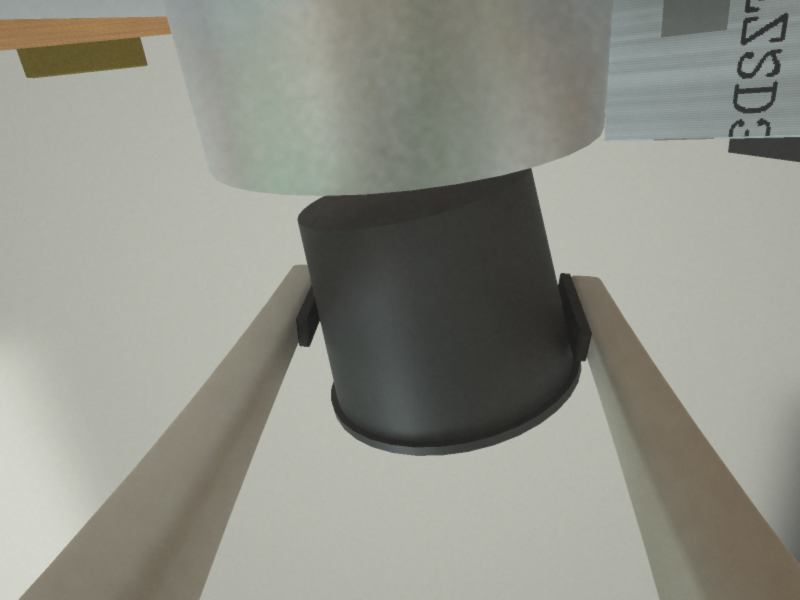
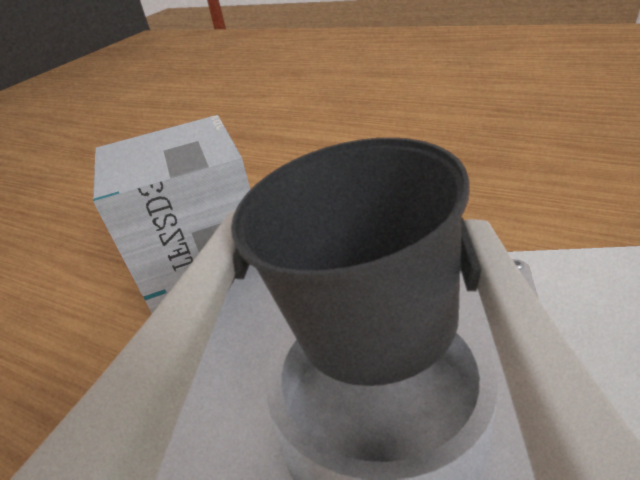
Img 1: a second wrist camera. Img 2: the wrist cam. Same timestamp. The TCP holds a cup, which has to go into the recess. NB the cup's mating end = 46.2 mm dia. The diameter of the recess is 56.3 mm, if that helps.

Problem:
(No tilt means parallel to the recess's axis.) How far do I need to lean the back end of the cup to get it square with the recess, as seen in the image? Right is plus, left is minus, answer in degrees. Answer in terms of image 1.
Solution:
-7°

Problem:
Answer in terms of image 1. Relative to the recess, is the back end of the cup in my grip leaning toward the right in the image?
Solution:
Yes

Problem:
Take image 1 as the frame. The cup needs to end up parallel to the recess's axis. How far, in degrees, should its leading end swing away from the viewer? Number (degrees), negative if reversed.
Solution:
-4

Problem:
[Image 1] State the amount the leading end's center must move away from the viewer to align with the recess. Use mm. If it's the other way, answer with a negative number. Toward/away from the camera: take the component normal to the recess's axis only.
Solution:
-9

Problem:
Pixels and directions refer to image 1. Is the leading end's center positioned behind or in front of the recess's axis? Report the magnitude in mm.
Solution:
behind, 9 mm

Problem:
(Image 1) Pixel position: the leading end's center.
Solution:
[411, 188]

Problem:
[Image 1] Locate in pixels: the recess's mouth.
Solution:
[402, 135]

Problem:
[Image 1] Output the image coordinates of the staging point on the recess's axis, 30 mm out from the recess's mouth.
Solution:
[418, 289]

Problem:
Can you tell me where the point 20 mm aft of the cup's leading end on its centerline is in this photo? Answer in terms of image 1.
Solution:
[431, 279]

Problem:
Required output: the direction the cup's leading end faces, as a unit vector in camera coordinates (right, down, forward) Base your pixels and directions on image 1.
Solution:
[-0.23, -0.89, -0.40]

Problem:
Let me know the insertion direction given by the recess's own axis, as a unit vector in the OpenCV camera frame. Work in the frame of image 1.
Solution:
[-0.11, -0.88, -0.47]

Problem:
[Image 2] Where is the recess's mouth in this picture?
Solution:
[377, 368]

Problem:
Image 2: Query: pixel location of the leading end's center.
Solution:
[376, 317]

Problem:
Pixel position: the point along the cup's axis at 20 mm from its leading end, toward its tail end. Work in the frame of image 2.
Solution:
[362, 265]

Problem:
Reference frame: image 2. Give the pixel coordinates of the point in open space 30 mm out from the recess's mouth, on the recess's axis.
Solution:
[371, 288]

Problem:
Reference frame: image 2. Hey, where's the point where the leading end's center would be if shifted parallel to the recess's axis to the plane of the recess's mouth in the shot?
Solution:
[378, 346]

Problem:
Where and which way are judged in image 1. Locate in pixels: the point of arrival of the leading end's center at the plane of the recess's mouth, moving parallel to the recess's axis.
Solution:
[405, 125]
